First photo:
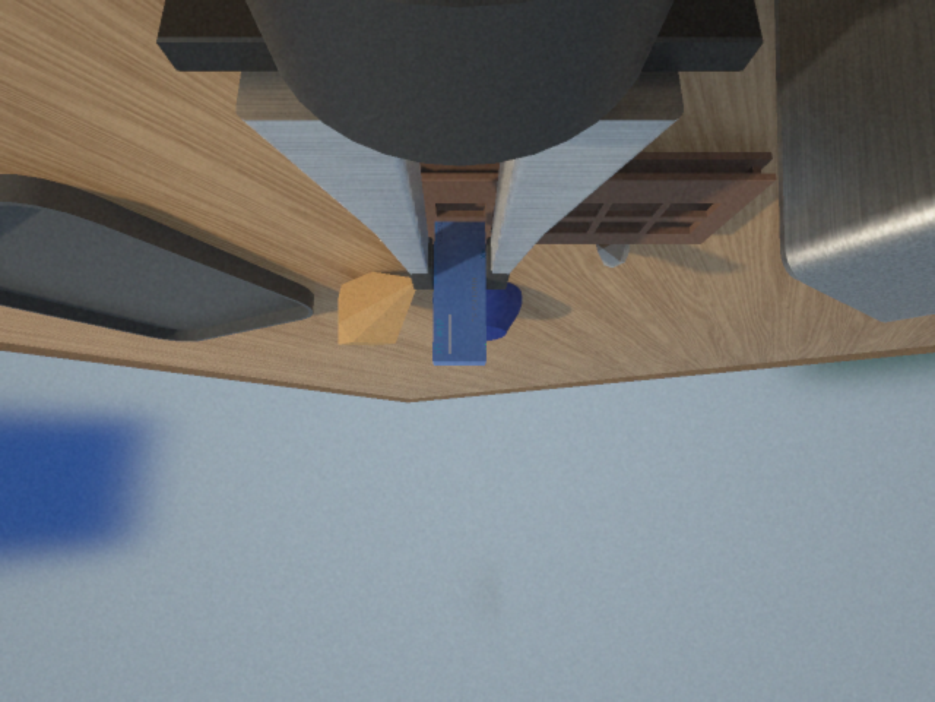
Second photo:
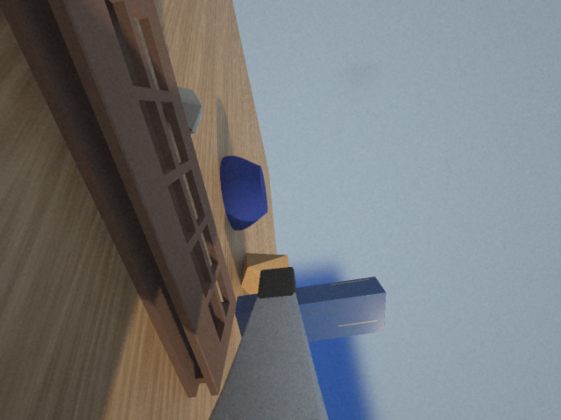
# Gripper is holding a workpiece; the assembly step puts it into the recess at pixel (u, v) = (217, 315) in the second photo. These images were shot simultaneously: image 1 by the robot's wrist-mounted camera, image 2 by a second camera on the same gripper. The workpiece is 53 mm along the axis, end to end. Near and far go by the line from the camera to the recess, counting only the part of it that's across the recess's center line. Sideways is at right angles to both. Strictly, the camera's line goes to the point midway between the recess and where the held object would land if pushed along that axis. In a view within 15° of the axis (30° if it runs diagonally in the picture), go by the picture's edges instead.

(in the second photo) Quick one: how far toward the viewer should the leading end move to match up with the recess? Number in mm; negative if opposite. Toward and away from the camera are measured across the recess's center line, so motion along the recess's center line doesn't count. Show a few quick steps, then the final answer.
The second photo: leading end at [241, 323], recess at [217, 315]
The first photo: leading end at [459, 227], recess at [460, 210]
Let g be the gap along the axis, d the offset away from the second photo's camera, and s the offset downward in the second photo
s ≈ 3.9 mm
In the second photo it looks 8.9 mm out along the axis: 0.95 g + 0.31 d - 0.01 s = 8.9
In the first photo it looks -0.3 mm across the axis (right is positive): -0.71 d - 0.7 s = -0.3
Solving: g = 10.5 mm, d = -3.4 mm
Answer: -3.4

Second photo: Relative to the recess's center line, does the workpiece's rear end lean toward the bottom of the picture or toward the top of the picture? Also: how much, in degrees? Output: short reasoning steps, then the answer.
Leading end at [241, 323]
50 mm back along its center line: [371, 305]
If it were straight, that would be at [373, 308]
The difference has a component of 4.0 px toward the top of the picture
At about 2.9 px/mm, that's 4.0 / 2.9 = 1.4 mm
Its rear end leans asin(1.4 / 50) = 2° that way, so its leading end points toward the bottom of the picture
Answer: Up, 2 degrees

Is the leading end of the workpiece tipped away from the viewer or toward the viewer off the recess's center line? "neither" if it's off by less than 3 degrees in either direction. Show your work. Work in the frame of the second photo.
Leading end at [241, 323]
50 mm back along its center line: [371, 305]
If it were straight, that would be at [373, 308]
The difference has a component of 1.1 px away from the viewer
At about 0.72 px/mm, that's 1.1 / 0.72 = 1.5 mm
Its rear end leans asin(1.5 / 50) = 2° that way, so its leading end points toward the viewer
Answer: neither
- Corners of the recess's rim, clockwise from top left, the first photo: [435, 203], [485, 203], [484, 217], [436, 217]
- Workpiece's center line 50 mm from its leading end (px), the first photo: [459, 355]
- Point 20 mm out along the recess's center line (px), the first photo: [460, 256]
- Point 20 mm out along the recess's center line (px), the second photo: [266, 309]
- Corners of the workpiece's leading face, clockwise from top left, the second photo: [237, 296], [246, 331], [245, 350], [234, 313]
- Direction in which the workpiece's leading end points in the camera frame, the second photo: [-0.99, 0.15, 0.02]
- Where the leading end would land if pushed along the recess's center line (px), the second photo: [214, 326]
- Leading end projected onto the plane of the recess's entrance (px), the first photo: [459, 202]
